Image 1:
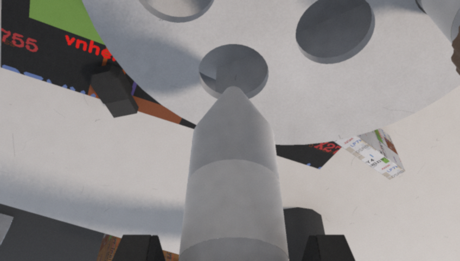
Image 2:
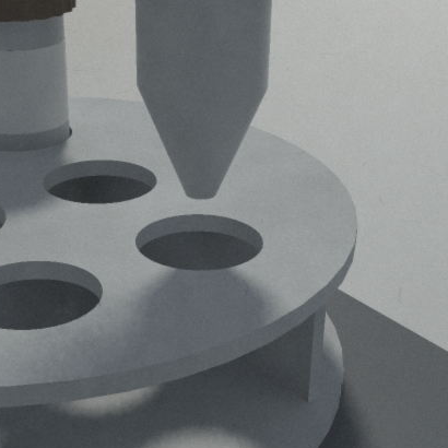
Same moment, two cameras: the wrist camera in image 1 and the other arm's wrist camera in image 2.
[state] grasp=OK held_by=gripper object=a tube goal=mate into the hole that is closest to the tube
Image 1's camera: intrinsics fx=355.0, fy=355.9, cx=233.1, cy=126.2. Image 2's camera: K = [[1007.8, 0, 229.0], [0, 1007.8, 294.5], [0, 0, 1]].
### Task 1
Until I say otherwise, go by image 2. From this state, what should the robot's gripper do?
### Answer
It's lined up and straight, so slide it straight in.
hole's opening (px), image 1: [233, 75]
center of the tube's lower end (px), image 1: [233, 93]
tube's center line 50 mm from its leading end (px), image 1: [233, 227]
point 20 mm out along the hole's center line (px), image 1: [233, 112]
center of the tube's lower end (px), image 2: [200, 193]
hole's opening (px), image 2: [199, 240]
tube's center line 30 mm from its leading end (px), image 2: [203, 37]
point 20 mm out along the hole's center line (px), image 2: [200, 144]
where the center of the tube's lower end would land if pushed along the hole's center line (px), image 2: [200, 240]
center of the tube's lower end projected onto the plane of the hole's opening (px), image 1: [233, 75]
